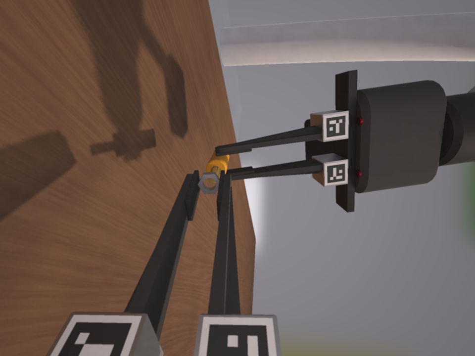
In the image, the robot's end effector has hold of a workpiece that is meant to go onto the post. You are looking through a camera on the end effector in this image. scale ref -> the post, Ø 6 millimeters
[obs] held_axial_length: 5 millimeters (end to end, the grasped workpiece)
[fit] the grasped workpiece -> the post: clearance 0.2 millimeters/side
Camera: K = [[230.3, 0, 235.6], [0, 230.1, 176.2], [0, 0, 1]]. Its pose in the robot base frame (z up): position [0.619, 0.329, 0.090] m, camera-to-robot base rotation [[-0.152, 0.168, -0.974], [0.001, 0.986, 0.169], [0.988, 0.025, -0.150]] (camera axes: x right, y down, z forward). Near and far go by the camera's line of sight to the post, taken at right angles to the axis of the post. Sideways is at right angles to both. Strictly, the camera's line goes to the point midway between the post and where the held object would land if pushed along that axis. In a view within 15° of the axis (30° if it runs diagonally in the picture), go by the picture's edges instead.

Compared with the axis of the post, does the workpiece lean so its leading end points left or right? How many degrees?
left, 3°
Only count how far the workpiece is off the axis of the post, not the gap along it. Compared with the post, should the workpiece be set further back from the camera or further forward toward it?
Further back
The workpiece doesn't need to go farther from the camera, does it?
Yes, it does.
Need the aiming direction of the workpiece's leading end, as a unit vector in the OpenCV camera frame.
[-0.05, -0.25, 0.97]
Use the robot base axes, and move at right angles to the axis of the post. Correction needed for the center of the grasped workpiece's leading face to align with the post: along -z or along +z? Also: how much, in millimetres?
0.0 mm
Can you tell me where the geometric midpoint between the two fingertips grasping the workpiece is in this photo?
(210, 179)
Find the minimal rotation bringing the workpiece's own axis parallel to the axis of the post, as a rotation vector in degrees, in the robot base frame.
[-1, 4, 2]
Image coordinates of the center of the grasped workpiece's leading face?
(210, 181)
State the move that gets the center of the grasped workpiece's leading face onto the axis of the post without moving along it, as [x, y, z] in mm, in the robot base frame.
[-0.3, 2.1, 0.0]
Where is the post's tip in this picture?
(212, 178)
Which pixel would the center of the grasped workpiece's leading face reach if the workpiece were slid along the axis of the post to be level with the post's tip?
(212, 174)
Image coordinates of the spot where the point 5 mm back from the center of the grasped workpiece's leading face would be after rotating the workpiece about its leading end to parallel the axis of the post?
(208, 184)
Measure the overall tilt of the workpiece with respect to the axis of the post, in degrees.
5°
